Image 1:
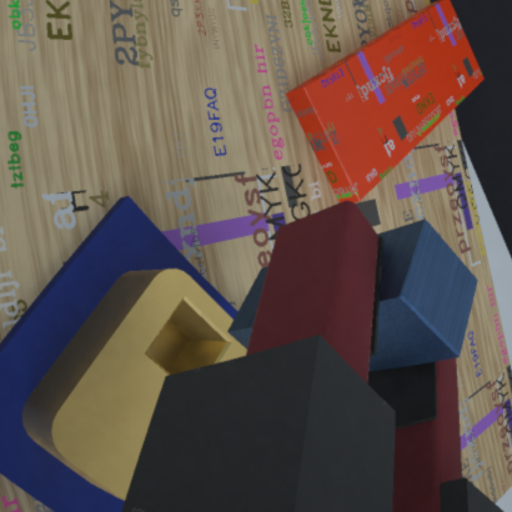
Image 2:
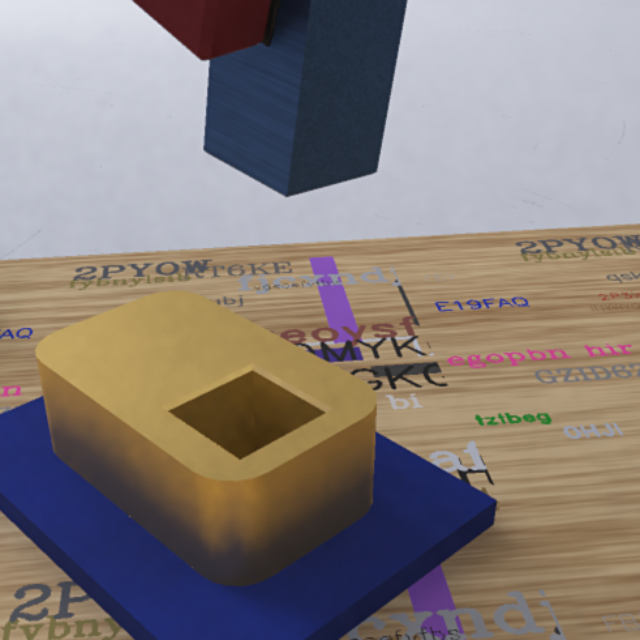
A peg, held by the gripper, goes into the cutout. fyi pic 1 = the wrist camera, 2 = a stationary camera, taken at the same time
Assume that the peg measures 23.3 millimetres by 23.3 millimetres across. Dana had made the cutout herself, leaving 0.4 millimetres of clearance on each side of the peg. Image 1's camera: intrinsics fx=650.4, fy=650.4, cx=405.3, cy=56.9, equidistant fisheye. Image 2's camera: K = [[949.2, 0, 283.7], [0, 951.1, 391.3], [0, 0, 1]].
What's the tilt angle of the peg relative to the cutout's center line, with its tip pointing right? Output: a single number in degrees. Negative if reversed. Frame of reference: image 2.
-7
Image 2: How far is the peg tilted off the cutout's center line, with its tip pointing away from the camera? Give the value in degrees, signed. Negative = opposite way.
3
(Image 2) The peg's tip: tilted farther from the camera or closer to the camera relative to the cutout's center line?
farther
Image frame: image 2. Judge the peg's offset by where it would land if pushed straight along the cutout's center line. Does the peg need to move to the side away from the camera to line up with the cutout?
No
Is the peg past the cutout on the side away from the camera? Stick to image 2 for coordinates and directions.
Yes
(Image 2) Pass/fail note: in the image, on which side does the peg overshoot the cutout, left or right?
Right
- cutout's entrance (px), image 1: (190, 347)
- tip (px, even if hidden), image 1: (271, 325)
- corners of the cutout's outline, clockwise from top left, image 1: (184, 299), (229, 341), (196, 395), (148, 353)
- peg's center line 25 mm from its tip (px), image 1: (335, 312)
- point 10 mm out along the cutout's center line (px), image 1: (206, 349)
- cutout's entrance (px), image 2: (246, 408)
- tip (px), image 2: (290, 163)
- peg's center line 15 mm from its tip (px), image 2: (299, 84)
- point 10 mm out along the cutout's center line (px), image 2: (244, 367)
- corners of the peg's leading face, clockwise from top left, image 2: (207, 153), (293, 134), (372, 174), (286, 197)
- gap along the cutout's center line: 52 mm
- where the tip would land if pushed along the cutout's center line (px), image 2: (292, 393)
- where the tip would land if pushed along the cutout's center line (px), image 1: (173, 321)
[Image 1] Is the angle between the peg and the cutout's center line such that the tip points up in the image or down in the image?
down
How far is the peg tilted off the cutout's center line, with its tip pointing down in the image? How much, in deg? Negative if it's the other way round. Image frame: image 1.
8
